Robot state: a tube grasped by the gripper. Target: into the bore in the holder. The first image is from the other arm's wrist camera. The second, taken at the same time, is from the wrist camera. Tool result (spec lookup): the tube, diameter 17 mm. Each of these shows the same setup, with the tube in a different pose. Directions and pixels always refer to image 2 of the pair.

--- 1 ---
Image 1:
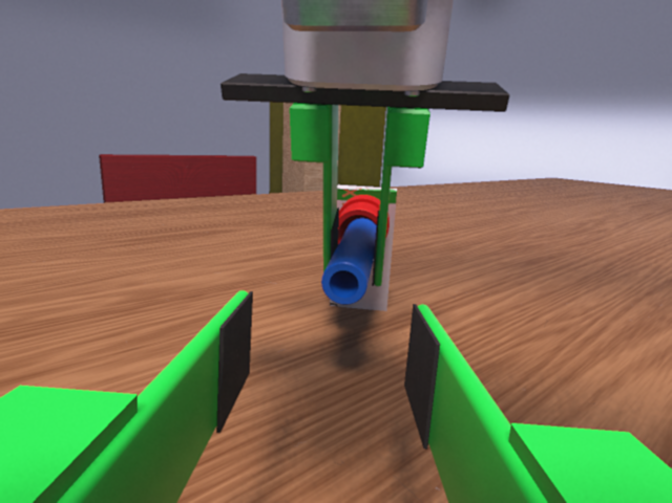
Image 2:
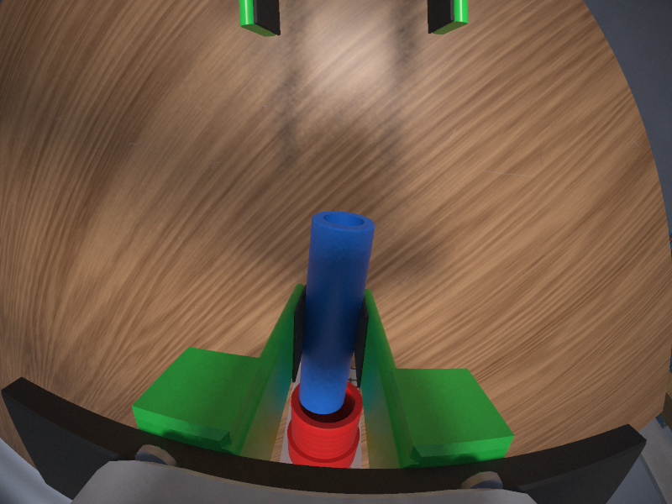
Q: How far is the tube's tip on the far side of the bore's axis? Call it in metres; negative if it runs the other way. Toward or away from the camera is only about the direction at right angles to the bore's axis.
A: -0.001

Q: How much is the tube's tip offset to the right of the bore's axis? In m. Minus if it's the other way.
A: -0.002

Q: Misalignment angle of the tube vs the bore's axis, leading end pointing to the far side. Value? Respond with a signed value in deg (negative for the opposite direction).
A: -3

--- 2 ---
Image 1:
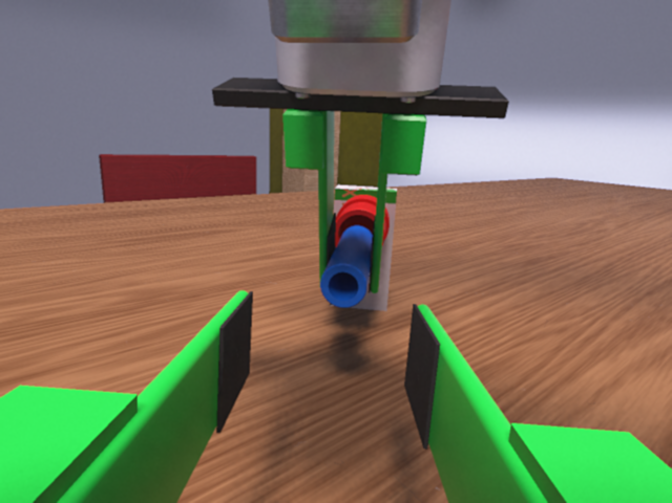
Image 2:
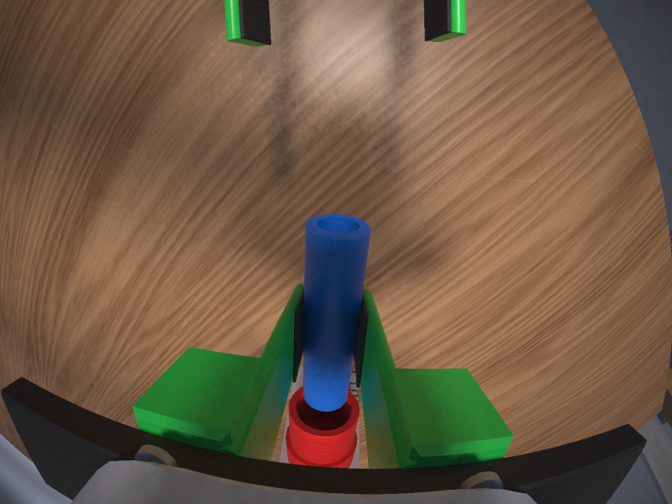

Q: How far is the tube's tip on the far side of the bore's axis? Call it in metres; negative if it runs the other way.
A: 0.002

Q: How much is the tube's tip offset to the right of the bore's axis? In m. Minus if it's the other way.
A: 0.000

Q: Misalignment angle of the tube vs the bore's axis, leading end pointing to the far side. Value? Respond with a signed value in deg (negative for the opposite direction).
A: 0
